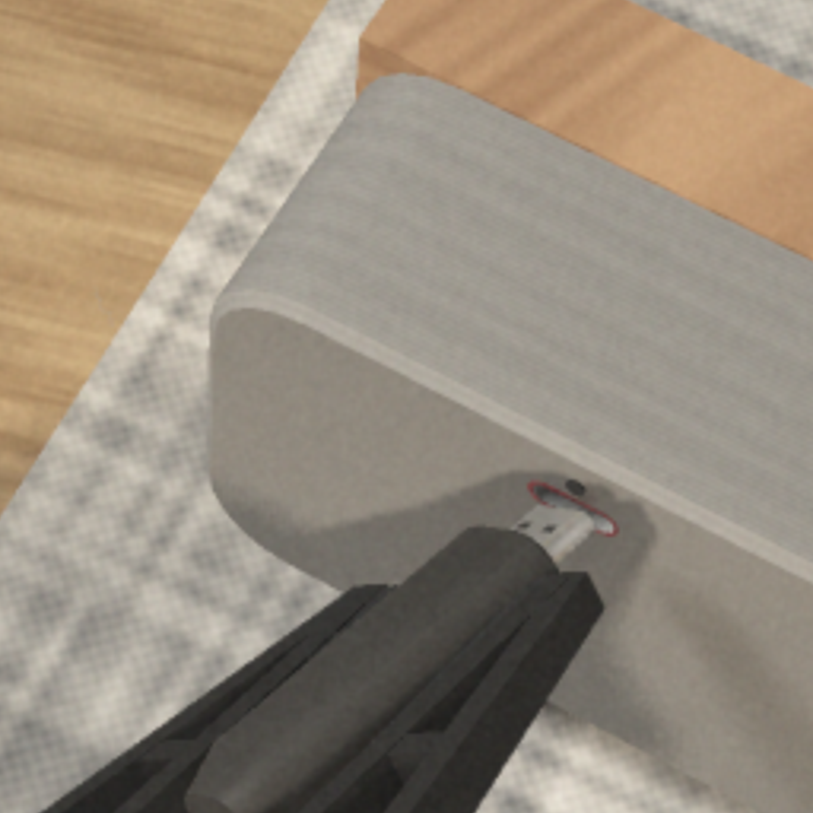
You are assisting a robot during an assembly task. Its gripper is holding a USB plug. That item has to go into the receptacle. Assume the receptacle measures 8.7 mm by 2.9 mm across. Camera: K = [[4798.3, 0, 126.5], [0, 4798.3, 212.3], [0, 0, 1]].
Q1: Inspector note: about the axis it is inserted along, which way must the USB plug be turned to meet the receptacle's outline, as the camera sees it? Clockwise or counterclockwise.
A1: clockwise
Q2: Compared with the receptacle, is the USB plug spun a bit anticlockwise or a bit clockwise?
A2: anticlockwise
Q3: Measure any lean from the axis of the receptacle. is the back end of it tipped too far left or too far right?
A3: left
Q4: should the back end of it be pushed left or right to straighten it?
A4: right
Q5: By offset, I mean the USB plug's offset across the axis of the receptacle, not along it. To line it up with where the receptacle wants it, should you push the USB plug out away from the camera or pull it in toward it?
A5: Push out
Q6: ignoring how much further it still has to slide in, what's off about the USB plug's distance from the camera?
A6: it's too close
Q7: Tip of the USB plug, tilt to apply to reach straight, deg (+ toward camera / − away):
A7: 2°
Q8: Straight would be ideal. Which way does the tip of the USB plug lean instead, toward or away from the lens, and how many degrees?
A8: Away from the lens, 2°
